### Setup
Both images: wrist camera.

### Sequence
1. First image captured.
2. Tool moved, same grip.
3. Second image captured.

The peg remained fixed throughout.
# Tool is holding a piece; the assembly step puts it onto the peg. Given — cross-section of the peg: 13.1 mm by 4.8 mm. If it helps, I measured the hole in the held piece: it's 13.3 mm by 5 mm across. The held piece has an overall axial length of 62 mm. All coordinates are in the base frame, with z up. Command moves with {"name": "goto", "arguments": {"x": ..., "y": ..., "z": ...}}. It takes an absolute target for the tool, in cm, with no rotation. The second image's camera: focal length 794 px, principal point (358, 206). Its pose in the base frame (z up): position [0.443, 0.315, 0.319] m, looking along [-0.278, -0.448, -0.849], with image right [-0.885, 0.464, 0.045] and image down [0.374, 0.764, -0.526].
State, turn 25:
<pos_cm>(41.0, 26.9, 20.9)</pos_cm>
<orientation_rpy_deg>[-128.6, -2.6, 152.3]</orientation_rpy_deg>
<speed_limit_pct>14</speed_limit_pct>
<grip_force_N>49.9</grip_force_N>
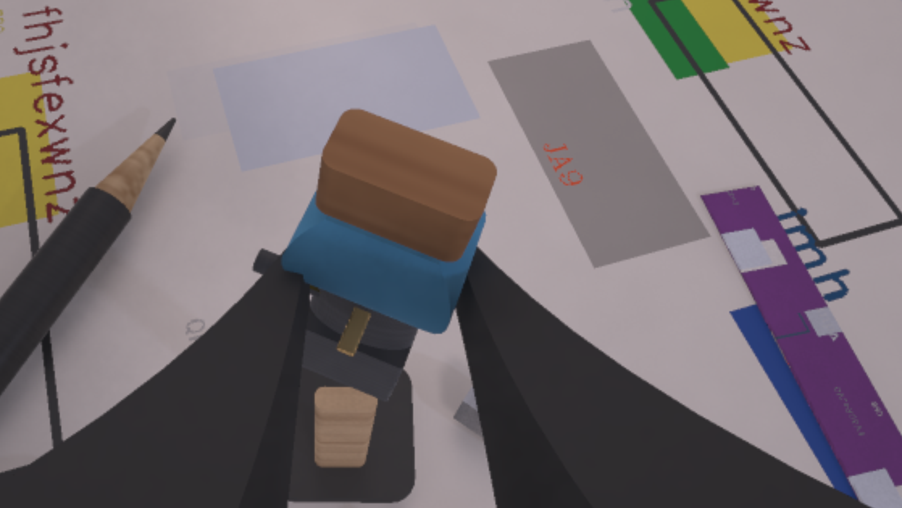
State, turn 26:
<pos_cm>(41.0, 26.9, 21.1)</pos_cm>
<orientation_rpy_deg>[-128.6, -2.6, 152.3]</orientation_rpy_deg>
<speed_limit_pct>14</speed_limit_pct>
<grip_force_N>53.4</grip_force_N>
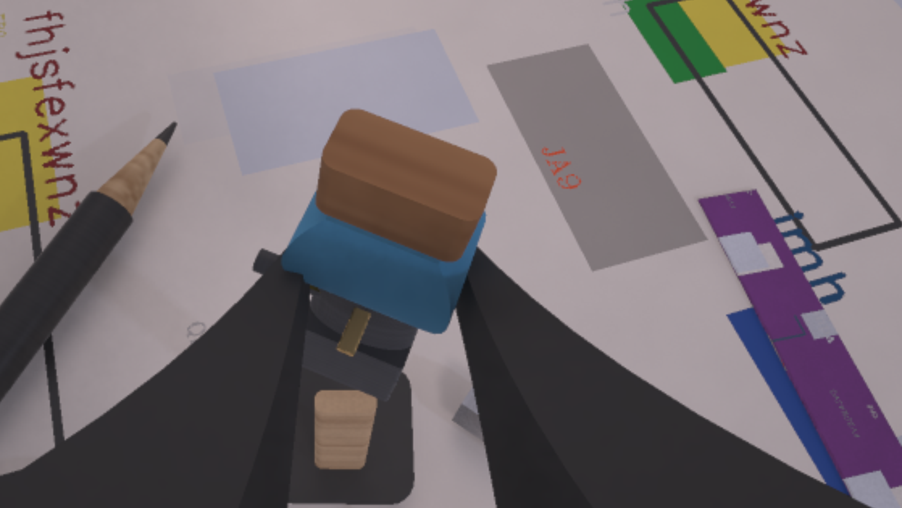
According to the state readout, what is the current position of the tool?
(41.0, 26.9, 21.1)

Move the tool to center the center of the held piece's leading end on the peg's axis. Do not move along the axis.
{"name": "goto", "arguments": {"x": 41.0, "y": 26.9, "z": 21.1}}

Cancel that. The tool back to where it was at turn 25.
{"name": "goto", "arguments": {"x": 41.0, "y": 26.9, "z": 20.9}}
